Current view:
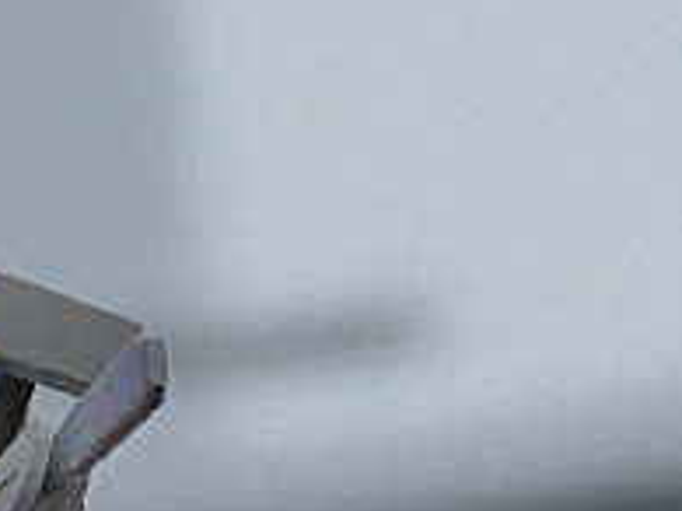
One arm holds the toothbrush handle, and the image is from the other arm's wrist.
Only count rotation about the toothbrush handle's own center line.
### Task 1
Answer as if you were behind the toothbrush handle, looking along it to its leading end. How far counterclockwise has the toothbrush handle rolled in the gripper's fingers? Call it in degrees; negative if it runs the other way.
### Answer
-15
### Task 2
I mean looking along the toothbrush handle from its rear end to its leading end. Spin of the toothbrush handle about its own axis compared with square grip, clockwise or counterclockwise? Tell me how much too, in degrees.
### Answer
15° clockwise
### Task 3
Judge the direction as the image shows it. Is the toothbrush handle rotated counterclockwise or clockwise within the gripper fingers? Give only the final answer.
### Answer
counterclockwise
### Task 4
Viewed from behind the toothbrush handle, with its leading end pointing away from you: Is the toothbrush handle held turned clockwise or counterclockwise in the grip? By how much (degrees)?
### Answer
15° clockwise
